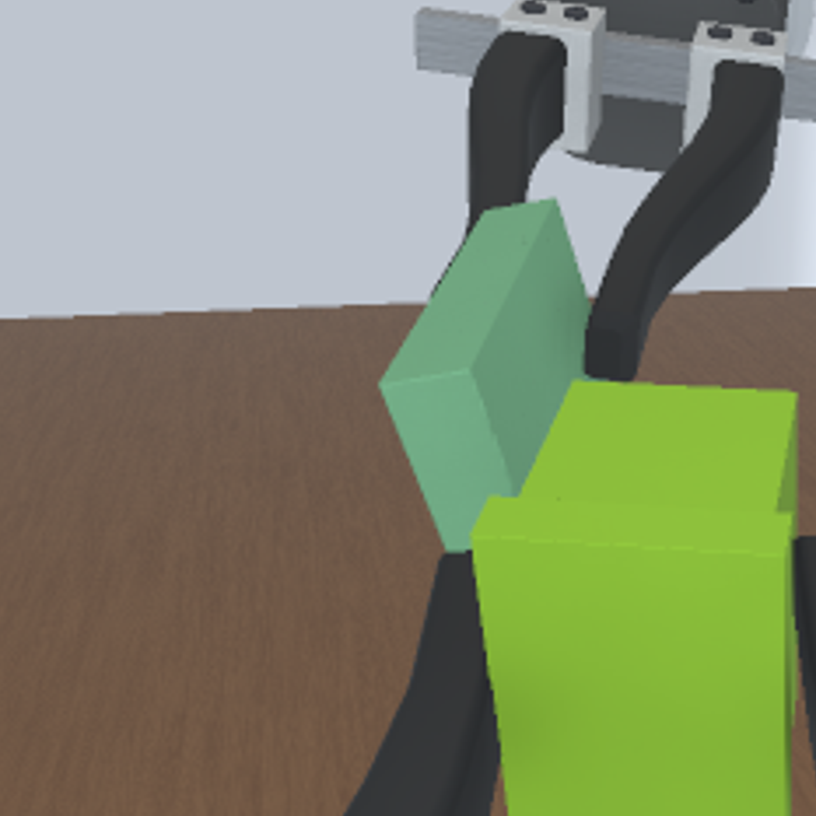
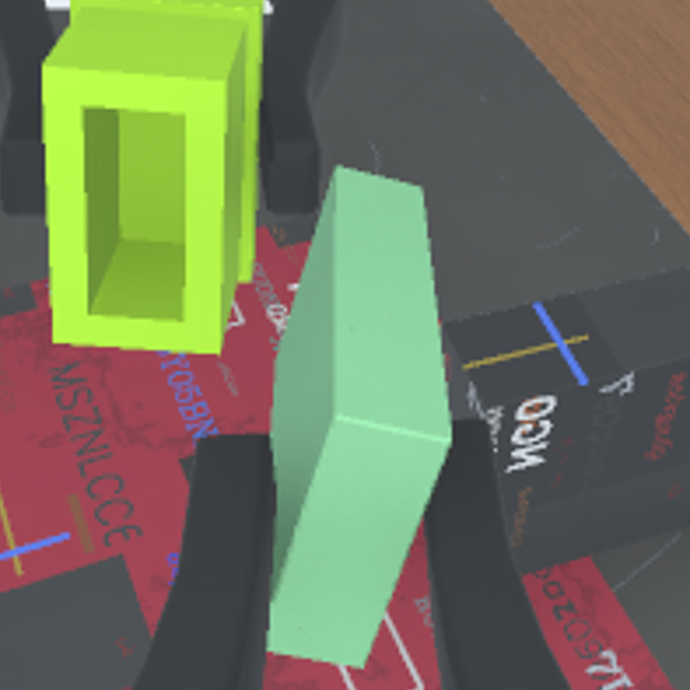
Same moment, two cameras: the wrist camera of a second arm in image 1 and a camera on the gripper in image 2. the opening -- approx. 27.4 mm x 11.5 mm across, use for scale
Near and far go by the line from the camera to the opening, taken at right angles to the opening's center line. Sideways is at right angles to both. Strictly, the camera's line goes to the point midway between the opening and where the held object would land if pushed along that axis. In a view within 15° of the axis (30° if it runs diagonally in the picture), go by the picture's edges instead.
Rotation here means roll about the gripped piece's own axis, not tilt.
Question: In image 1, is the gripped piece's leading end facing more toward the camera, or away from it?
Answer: toward

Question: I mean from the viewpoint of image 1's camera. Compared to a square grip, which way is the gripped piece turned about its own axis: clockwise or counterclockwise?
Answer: counterclockwise

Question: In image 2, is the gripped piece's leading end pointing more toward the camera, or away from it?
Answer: away
